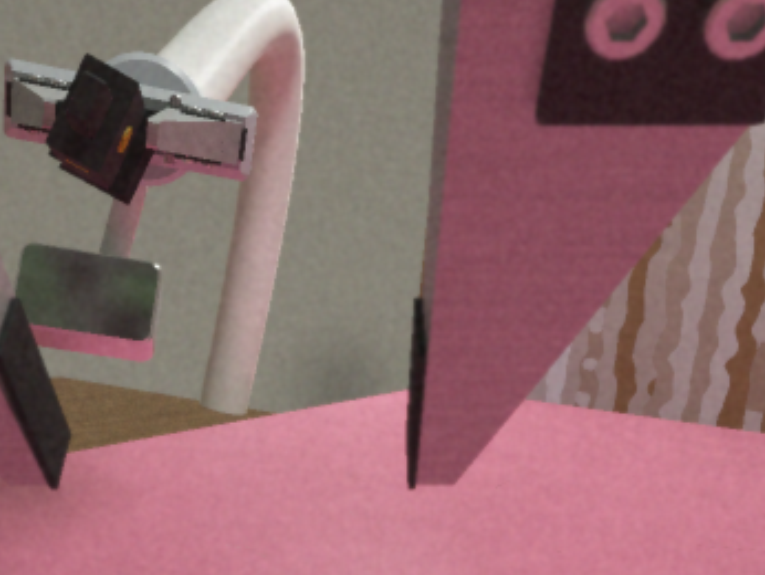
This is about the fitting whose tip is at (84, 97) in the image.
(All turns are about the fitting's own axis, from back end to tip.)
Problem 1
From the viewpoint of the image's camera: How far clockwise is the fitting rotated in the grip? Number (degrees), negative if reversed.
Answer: +19
